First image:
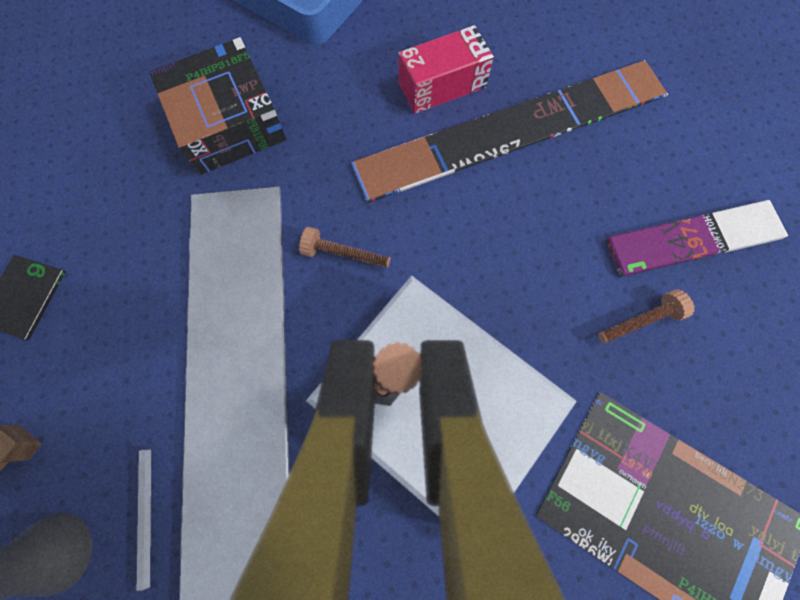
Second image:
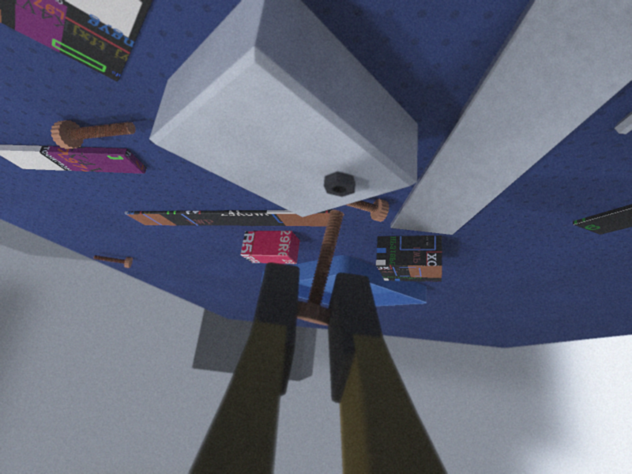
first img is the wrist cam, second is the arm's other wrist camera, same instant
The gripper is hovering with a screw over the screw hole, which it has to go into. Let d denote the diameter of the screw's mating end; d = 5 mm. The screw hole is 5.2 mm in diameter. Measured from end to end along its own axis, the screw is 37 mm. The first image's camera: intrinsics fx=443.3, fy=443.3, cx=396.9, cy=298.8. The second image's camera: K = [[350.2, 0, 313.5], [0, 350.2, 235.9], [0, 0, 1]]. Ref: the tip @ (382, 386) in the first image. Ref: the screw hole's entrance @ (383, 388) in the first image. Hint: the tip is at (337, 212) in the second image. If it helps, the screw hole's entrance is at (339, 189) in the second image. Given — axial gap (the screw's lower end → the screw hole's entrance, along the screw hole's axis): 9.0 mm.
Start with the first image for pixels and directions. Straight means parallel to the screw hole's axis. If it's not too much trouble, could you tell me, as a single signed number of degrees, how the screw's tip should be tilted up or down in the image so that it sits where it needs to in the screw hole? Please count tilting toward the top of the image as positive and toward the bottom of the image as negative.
+3°
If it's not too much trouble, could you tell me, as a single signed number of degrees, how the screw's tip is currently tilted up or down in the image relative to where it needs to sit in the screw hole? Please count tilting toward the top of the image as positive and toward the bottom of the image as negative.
-3°
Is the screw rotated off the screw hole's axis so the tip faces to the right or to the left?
left
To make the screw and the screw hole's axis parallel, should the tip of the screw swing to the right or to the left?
right
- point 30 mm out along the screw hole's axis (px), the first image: (379, 380)
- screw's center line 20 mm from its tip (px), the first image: (390, 377)
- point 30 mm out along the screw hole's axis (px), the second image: (331, 271)
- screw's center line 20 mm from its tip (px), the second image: (323, 267)
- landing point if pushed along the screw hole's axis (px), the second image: (339, 189)
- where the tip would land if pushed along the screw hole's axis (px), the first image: (383, 388)
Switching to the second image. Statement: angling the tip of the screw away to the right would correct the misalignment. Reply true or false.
false
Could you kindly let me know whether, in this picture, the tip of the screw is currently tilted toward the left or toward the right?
The tip is tilted toward the right.
